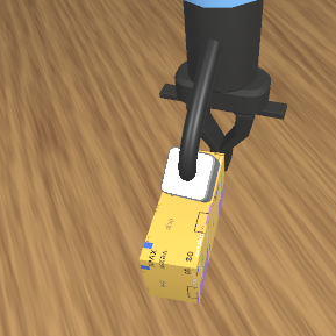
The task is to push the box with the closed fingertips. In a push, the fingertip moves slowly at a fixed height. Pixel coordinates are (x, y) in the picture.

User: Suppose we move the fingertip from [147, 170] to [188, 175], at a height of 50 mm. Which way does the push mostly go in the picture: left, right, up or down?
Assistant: right

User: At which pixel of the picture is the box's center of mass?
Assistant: [187, 222]

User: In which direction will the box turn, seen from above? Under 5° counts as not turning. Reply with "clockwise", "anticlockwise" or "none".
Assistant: clockwise
